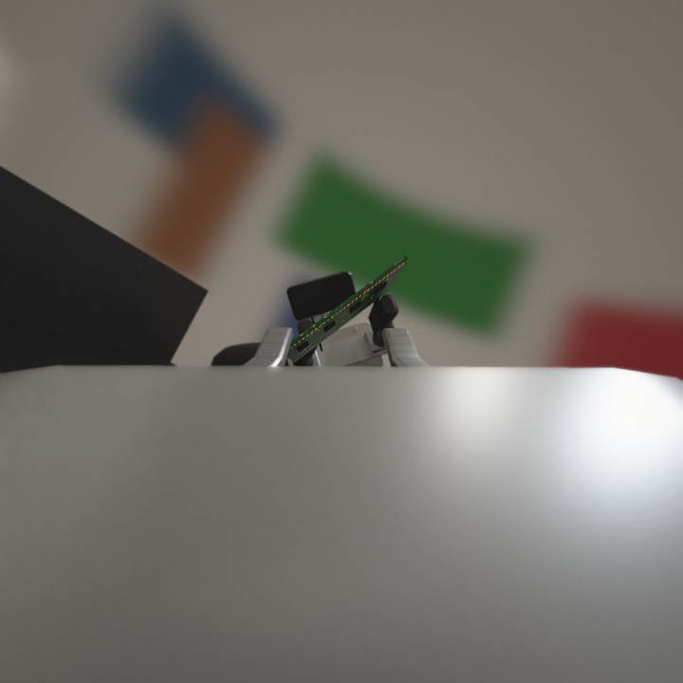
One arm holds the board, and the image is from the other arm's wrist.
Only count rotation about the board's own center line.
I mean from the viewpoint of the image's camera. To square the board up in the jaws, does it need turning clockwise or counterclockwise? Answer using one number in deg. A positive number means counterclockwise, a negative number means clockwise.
-21
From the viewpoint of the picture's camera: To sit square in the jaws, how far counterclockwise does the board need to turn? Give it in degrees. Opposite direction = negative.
-21
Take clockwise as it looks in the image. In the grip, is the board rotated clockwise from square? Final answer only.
no
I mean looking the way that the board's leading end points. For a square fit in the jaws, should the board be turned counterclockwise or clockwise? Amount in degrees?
21° counterclockwise
